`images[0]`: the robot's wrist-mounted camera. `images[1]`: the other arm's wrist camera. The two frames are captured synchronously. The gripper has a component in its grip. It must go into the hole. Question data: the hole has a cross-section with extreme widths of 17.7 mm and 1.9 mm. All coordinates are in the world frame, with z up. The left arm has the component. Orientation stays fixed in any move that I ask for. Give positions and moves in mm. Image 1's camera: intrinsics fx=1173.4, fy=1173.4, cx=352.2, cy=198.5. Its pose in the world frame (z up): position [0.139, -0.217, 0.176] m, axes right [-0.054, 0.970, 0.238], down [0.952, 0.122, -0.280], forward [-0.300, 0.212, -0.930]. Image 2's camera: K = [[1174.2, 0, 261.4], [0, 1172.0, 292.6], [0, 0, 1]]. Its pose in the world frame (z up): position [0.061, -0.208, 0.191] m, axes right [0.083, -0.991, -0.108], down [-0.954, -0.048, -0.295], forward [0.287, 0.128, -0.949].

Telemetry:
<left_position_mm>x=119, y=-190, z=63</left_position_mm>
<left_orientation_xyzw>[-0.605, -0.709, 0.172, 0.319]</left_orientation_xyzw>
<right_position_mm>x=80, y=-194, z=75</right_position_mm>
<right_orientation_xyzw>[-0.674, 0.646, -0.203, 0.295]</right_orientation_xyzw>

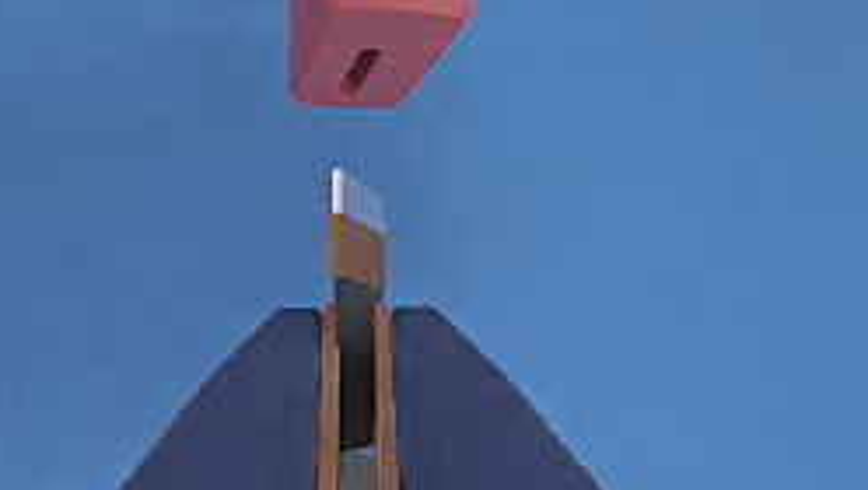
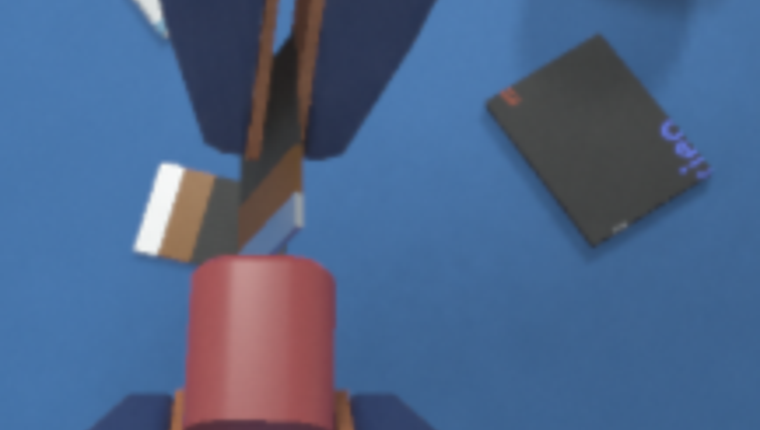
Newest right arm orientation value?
[-0.674, 0.646, -0.203, 0.295]

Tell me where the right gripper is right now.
x=80, y=-194, z=75

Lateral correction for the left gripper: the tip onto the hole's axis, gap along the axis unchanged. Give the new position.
x=119, y=-191, z=65
